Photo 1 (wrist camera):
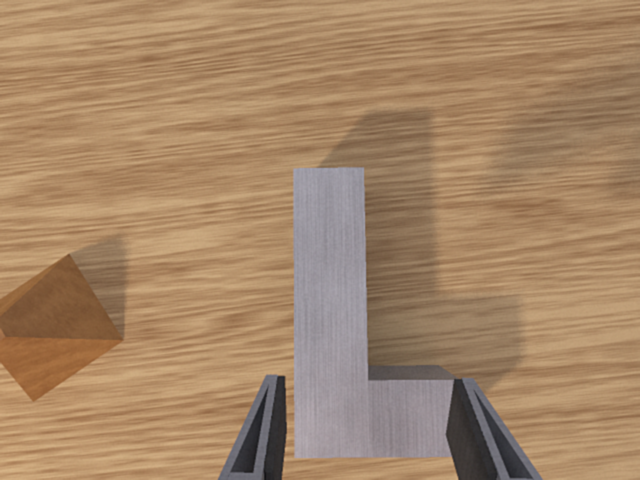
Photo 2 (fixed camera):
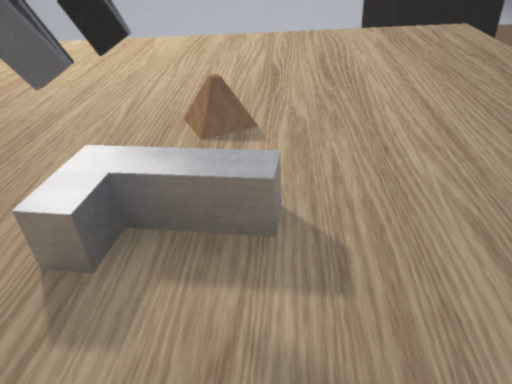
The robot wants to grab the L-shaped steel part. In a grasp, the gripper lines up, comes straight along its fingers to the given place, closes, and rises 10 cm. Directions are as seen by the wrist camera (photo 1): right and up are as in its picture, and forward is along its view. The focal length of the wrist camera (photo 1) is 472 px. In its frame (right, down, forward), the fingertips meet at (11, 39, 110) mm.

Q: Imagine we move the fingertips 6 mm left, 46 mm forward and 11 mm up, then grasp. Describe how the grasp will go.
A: It's held firmly, and lifts cleanly.

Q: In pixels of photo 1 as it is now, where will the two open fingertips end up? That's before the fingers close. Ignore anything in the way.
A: (277, 322) and (392, 324)

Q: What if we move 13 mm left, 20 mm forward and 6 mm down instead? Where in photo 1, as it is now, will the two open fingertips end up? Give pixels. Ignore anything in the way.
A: (244, 402) and (382, 404)

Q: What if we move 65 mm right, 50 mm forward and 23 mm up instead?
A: (488, 284) and (601, 286)
